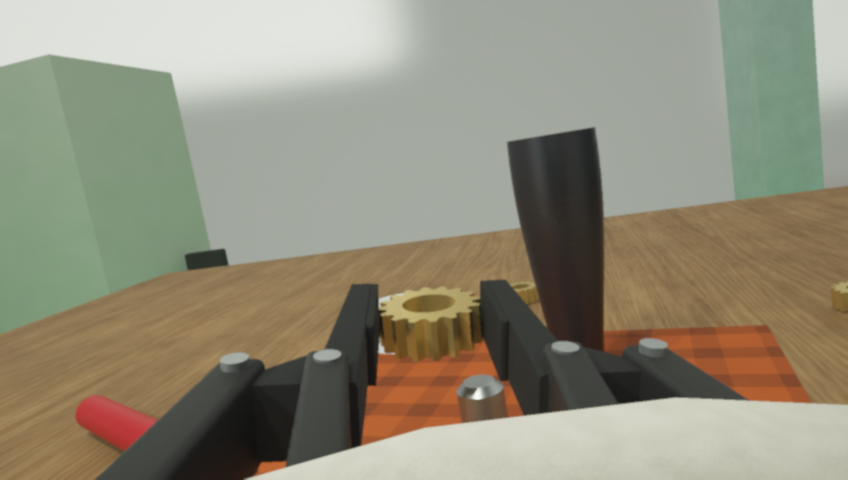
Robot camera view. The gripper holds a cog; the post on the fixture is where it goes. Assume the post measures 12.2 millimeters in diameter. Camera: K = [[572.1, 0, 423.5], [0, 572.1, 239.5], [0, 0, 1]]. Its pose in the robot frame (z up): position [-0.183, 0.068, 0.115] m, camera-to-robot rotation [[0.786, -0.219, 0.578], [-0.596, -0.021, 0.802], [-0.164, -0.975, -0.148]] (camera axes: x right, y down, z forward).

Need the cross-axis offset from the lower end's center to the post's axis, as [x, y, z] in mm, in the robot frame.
[6.3, -8.4, 0.0]
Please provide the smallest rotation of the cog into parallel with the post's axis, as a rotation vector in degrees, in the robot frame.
[-6, -1, 0]
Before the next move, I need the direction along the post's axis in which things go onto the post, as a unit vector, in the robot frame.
[0.00, 0.00, -1.00]
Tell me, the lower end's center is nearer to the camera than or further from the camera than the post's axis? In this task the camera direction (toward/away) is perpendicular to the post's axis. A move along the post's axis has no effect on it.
Further
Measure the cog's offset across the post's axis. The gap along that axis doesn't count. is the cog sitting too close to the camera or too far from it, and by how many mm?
too far from the camera, 2.9 mm
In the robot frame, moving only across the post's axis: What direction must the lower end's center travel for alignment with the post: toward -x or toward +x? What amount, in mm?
+x, 6.3 mm
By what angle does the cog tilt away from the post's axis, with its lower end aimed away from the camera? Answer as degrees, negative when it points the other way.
4
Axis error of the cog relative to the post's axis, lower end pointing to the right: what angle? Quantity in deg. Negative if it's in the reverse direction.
-4
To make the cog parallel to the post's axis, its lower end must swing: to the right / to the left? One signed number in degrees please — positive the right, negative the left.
4
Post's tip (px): (478, 381)
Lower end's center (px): (432, 339)
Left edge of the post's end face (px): (462, 383)
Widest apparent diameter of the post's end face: 32 px
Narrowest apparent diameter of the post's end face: 13 px
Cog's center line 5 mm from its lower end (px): (430, 321)
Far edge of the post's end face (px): (477, 375)
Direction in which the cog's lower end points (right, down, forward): [0.09, 0.97, 0.22]
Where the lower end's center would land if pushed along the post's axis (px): (439, 382)
